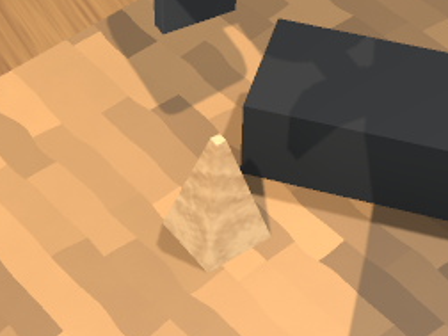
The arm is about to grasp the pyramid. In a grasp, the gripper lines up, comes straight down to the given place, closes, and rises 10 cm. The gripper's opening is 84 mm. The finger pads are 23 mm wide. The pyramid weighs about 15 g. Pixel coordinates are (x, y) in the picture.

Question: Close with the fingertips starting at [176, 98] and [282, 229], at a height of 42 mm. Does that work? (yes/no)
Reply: yes
